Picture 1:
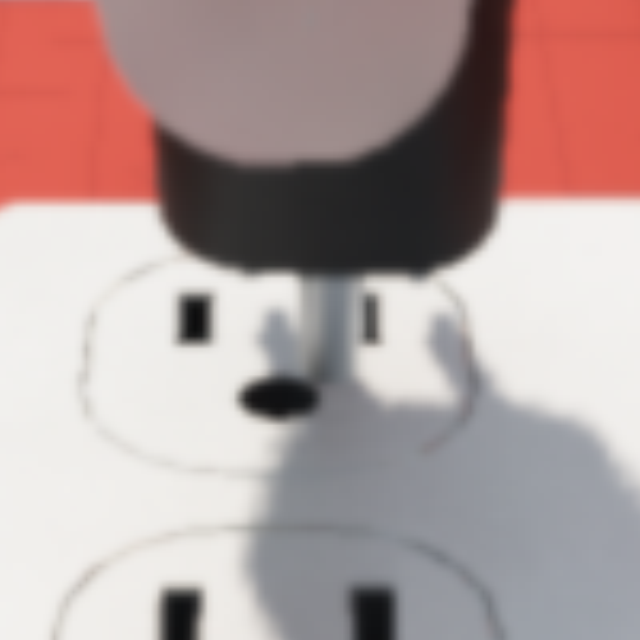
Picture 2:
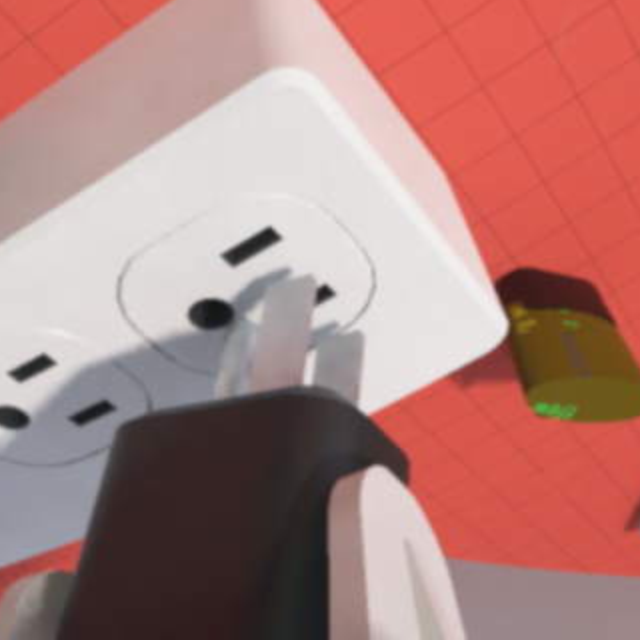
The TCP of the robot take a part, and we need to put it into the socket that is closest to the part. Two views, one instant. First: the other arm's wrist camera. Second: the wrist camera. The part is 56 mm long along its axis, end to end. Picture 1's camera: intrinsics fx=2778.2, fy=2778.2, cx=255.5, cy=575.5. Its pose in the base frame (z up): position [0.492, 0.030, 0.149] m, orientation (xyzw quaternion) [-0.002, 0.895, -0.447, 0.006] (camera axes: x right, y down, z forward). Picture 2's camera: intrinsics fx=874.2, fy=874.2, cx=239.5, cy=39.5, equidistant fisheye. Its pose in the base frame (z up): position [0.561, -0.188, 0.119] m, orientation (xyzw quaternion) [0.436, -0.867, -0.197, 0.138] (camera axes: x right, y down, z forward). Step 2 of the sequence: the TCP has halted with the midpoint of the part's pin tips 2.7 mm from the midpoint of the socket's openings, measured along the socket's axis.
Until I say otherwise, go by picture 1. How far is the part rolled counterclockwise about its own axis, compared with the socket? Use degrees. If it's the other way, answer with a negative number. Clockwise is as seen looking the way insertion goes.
-3
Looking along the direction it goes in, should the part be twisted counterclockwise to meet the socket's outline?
Yes.
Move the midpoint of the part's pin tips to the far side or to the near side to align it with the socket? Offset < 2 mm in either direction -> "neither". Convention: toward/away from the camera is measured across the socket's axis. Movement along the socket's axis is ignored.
Near side
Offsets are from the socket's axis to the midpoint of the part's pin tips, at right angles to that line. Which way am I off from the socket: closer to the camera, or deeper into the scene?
Deeper into the scene.
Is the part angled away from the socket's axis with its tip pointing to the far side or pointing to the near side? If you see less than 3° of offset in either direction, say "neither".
Far side
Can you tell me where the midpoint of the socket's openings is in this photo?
(278, 354)
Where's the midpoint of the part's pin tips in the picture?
(333, 306)
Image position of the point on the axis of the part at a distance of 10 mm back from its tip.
(333, 212)
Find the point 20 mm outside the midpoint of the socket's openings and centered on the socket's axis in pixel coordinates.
(276, 115)
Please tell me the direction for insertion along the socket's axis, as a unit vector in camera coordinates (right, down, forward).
[0.01, 0.80, 0.60]
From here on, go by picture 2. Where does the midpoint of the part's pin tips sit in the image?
(283, 317)
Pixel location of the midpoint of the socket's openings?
(247, 294)
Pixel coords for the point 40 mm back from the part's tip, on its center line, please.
(230, 615)
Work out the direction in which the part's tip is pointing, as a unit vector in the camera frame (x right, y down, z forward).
[0.16, -0.59, 0.79]
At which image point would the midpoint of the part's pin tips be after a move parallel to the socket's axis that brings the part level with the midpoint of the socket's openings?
(281, 303)
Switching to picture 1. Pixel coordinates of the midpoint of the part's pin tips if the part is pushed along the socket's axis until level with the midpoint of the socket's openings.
(333, 337)
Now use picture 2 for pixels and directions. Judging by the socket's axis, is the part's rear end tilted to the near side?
No
